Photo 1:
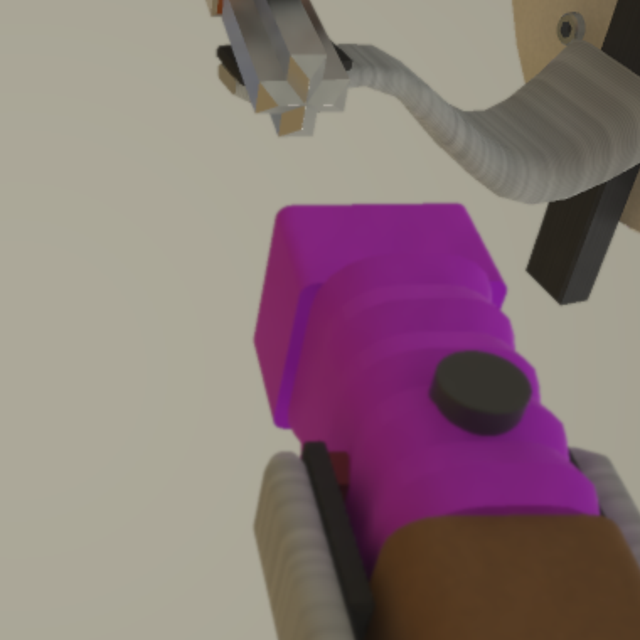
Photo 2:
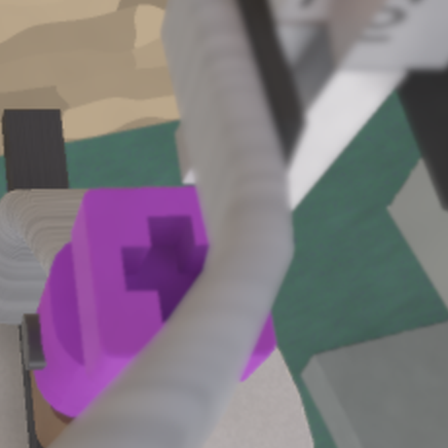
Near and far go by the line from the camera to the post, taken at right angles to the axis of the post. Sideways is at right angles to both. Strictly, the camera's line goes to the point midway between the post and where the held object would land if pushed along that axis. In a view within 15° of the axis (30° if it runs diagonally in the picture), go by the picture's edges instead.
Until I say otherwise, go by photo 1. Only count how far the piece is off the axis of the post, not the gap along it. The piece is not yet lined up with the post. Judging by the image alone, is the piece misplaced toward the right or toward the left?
Toward the left
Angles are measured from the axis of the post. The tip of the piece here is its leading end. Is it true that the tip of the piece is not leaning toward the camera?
No
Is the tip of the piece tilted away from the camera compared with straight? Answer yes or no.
no
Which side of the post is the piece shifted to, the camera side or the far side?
The far side, 1.0 mm.
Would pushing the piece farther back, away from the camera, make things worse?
Yes
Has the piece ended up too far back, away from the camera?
Yes
